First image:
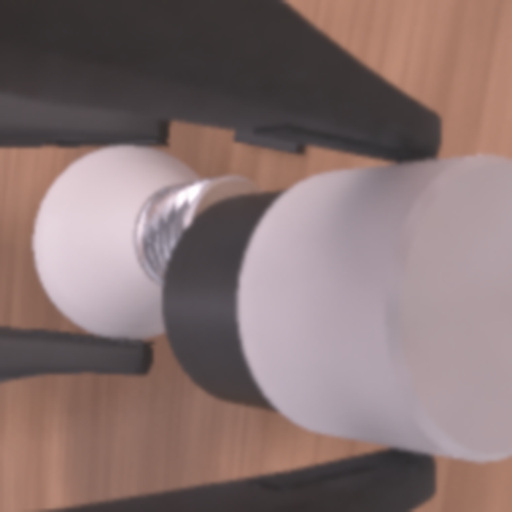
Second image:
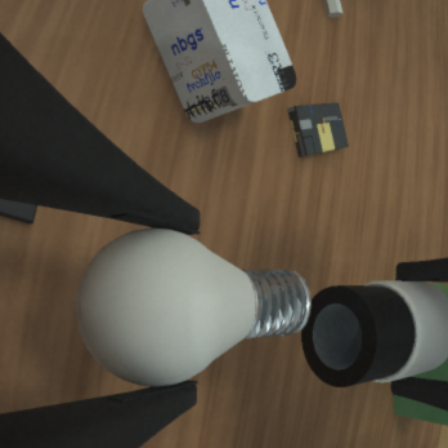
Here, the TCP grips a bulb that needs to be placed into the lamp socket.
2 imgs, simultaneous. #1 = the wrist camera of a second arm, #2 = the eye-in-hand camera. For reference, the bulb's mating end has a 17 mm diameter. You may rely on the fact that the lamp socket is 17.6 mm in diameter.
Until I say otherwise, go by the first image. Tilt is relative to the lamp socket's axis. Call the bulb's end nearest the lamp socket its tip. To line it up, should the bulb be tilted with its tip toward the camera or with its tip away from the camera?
Tilt it 3.1° with its tip away from the camera.

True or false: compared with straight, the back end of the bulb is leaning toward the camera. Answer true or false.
false

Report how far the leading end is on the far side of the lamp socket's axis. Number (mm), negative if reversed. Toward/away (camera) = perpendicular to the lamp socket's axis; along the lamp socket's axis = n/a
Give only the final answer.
5.7

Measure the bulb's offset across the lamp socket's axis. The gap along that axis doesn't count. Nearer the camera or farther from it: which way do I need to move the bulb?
Nearer the camera.

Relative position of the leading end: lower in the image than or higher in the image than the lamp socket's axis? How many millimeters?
8.9 mm higher
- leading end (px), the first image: (237, 233)
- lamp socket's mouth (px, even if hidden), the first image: (252, 299)
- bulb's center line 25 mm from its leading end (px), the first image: (159, 240)
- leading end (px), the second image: (290, 302)
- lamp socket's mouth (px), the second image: (336, 336)
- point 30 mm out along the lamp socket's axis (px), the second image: (246, 346)
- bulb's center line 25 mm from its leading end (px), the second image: (204, 305)
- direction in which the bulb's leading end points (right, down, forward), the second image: [0.85, -0.01, 0.53]
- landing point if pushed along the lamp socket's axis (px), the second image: (322, 301)
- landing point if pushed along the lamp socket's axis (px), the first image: (286, 231)
